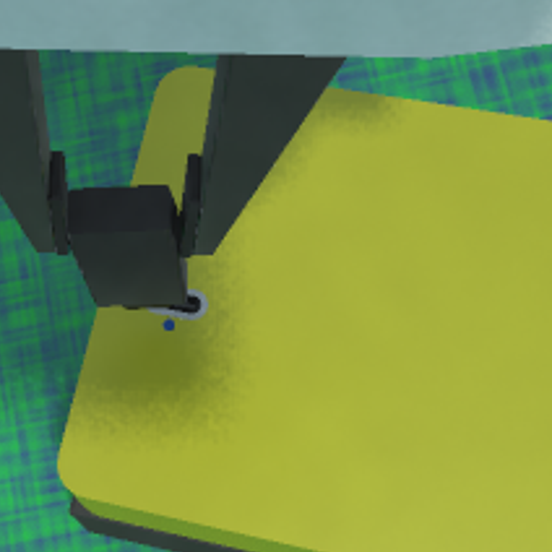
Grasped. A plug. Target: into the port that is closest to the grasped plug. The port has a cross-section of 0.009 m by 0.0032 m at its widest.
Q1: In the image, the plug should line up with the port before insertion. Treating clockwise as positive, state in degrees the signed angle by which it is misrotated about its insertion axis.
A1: -13°

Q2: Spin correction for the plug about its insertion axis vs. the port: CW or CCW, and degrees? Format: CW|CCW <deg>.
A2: CW 13

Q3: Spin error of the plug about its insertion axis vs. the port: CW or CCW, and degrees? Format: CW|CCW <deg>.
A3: CCW 13

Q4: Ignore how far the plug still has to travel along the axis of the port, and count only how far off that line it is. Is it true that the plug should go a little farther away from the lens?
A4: Yes

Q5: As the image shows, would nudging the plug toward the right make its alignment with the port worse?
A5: No

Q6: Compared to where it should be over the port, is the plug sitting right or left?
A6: left
